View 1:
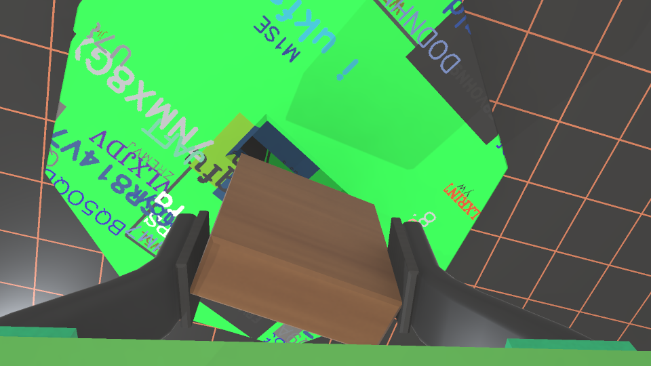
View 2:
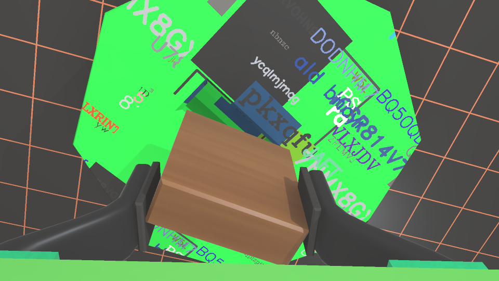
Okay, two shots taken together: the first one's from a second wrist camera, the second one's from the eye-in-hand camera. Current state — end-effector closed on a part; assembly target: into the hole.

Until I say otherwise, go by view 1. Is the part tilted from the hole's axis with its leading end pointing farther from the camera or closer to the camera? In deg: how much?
1 degree farther
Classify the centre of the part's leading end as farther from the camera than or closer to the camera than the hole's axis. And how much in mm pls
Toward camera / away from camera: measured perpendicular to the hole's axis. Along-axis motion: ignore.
0.2 mm closer
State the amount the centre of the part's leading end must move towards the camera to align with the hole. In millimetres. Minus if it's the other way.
-0.2
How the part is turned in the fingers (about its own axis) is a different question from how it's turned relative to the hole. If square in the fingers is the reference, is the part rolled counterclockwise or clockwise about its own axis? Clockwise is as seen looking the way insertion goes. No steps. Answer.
Clockwise
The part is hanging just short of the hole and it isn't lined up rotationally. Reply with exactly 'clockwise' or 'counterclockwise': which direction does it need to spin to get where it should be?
clockwise
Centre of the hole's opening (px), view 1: (300, 183)
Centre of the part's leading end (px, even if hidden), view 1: (300, 199)
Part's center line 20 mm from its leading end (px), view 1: (299, 236)
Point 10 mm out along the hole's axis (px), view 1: (299, 199)
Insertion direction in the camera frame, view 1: [-0.03, -0.41, 0.91]
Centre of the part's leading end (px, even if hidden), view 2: (232, 145)
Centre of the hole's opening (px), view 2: (233, 132)
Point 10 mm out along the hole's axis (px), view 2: (232, 144)
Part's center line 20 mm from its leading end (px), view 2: (230, 175)
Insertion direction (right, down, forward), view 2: [-0.03, -0.41, 0.91]
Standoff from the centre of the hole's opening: 10.2 mm
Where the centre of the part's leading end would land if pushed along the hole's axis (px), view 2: (232, 133)
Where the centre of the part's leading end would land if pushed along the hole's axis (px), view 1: (300, 183)
